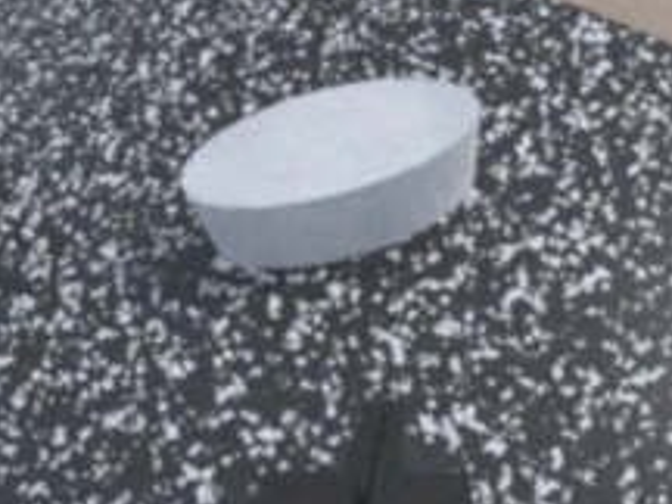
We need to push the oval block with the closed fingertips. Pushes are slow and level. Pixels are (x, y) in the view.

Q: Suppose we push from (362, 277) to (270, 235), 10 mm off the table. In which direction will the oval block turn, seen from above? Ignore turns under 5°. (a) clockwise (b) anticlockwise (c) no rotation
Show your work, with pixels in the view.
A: In the view, it goes mostly left.
The center of mass is at (337, 175). Projected to the push's height, it's at (341, 193).
The push's line passes below the center of mass.
Pushing left, below the center of mass, turns it clockwise.
Answer: a
